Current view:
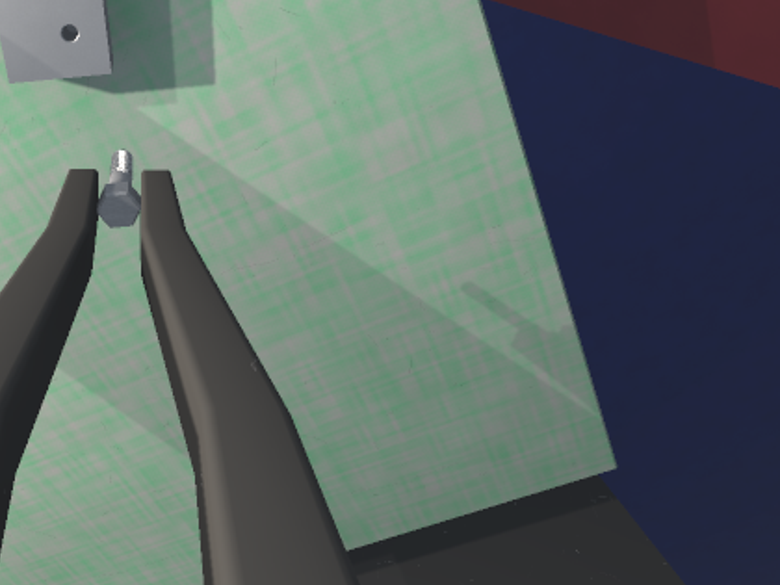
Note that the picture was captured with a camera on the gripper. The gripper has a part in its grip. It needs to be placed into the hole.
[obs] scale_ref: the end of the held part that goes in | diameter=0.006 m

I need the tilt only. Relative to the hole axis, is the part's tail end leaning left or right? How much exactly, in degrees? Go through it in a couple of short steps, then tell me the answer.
Tip at (122, 158)
20 mm back along its center line: (119, 193)
If it were straight, that would be at (119, 193)
The difference has a component of 0.0 px right
At about 4.1 px/mm, that's 0.0 / 4.1 = 0.0 mm
Its tail end leans asin(0.0 / 20) = 0° that way
Answer: 0°
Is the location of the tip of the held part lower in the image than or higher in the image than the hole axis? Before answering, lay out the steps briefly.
Tip at (122, 158), hole at (69, 33)
Gap along the axis ≈ 85.6 mm
Pushed straight in, it lands at (127, 70)
Its miss has a component of 37.2 px down in the image
Scale that way ≈ 2.42 px/mm
Offset = 37.2 / 2.42 = 15.4 mm
Answer: lower
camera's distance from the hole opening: 23.6 cm
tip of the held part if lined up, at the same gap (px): (34, 105)
